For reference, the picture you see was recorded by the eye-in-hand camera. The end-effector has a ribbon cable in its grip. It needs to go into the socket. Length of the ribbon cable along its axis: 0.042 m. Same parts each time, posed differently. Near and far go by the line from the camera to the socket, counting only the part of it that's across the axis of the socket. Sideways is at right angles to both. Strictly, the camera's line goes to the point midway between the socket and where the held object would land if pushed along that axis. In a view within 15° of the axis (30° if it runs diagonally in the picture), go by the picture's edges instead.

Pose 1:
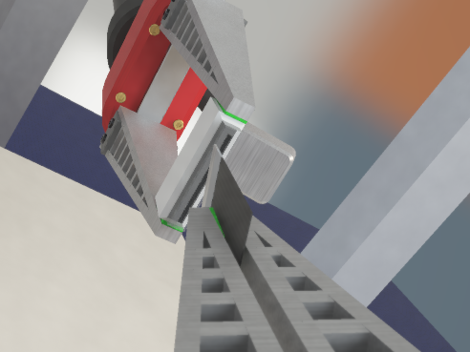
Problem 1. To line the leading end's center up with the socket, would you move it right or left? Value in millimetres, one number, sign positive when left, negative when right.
-1.6
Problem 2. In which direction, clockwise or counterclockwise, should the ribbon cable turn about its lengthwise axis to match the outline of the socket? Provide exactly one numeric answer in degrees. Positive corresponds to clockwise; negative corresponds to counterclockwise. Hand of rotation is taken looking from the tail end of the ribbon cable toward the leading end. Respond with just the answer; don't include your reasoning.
18
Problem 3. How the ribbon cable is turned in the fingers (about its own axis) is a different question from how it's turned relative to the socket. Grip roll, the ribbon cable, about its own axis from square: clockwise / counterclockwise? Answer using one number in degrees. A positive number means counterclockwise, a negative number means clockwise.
-9
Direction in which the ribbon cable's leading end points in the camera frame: [-0.01, -0.38, 0.93]

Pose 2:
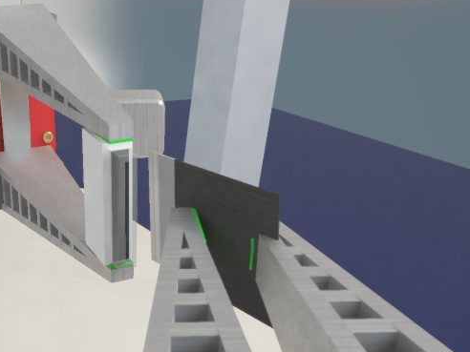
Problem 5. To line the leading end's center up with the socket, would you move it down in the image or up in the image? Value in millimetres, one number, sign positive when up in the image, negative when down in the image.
-5.3
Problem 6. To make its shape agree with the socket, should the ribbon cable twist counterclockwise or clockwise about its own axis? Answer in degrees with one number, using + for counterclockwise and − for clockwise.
0
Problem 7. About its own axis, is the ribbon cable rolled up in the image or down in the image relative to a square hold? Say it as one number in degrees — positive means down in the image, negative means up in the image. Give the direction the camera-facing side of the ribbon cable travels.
2
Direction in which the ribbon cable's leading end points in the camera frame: [-0.53, -0.26, 0.81]

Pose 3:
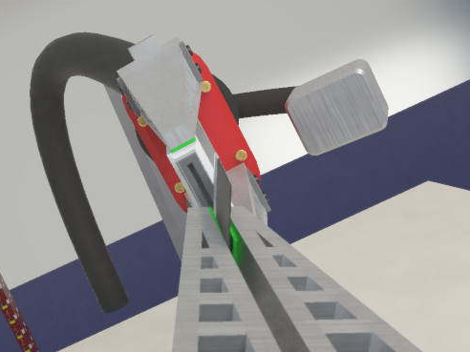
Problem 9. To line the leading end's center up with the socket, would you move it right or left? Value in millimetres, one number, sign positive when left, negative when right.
-0.2
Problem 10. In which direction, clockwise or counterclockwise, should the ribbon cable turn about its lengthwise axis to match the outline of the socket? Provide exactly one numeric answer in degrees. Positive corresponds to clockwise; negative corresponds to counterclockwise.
-29
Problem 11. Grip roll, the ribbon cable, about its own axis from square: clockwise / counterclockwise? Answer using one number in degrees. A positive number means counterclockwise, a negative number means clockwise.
0
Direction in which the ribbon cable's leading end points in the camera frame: [0.09, -0.22, 0.97]

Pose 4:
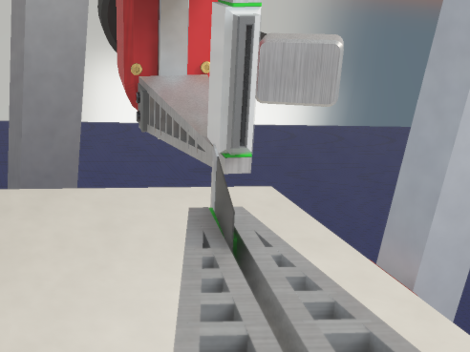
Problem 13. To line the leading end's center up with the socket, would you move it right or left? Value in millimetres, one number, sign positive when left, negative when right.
-7.5
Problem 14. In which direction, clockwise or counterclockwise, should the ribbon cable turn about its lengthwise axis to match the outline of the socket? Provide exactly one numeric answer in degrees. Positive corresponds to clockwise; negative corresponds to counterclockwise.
0
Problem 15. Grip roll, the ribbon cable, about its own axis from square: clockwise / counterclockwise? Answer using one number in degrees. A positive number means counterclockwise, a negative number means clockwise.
0
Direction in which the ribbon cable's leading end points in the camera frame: [0.06, -0.38, 0.92]

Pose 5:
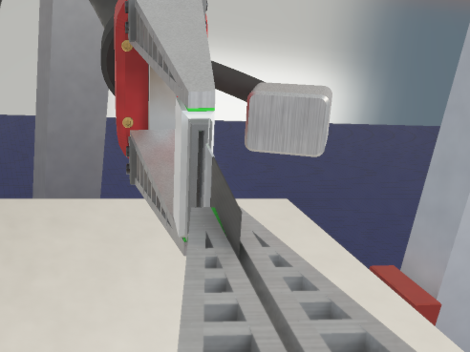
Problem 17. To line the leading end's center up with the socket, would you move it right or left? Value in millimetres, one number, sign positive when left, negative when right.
0.0
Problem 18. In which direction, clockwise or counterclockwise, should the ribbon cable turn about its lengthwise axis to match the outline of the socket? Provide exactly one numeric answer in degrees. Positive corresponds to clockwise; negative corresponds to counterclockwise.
0
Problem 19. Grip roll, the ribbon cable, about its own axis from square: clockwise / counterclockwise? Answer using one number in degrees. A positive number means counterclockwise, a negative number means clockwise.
0
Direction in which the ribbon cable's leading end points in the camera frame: [-0.01, -0.38, 0.93]

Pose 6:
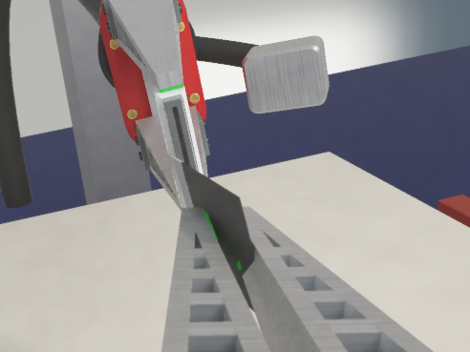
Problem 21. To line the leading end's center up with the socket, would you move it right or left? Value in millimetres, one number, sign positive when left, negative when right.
-4.7
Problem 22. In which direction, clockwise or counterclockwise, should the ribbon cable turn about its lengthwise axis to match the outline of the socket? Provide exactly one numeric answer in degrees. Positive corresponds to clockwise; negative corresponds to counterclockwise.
2
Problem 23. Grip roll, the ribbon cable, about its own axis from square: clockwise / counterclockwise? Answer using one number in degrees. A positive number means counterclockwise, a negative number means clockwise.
17
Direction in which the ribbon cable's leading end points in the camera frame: [-0.22, -0.26, 0.94]

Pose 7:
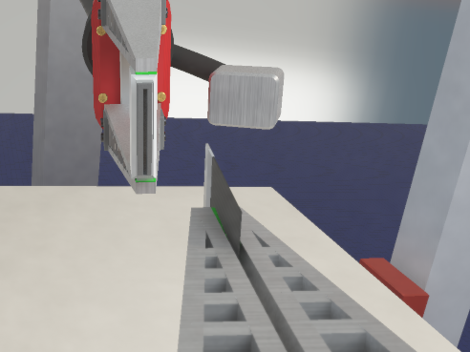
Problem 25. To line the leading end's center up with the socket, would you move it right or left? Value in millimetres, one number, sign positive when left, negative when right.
10.7
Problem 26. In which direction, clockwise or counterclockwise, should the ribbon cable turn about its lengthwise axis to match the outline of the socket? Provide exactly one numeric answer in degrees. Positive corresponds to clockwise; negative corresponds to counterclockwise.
0
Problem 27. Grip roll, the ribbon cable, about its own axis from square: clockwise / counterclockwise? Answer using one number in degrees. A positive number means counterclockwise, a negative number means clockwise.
0
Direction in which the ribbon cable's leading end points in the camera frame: [-0.01, -0.38, 0.93]

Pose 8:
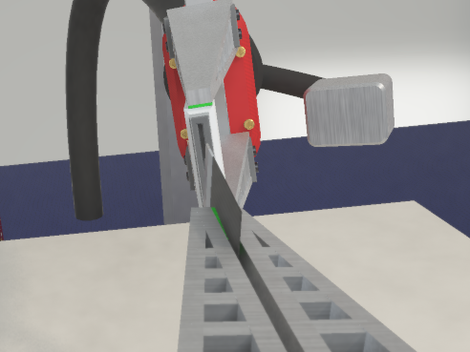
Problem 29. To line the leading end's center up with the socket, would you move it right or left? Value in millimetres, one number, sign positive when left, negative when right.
-0.3
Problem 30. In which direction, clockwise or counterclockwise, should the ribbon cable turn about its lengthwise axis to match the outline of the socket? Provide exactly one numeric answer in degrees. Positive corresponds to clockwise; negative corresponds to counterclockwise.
-10
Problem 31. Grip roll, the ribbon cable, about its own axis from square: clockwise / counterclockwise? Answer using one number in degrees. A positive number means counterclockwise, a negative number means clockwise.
0
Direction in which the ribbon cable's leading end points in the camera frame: [-0.01, -0.38, 0.93]
